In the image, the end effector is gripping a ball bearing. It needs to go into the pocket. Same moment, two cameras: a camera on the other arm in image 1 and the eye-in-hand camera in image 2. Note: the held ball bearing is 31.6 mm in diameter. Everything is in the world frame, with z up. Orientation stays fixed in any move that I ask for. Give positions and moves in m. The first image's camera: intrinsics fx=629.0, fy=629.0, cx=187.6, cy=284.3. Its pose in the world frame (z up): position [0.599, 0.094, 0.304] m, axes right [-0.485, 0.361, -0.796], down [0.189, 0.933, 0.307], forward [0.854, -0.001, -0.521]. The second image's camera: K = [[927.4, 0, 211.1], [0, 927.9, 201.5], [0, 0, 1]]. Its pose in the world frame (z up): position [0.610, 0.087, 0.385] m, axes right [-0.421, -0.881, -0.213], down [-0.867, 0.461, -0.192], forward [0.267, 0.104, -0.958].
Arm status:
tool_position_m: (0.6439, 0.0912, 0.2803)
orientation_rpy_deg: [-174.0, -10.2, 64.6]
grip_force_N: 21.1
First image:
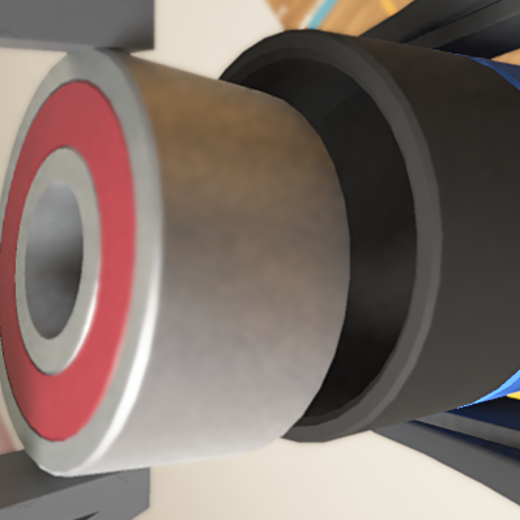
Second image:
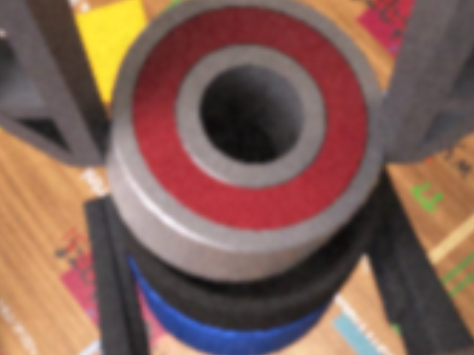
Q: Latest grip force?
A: 21.1 N
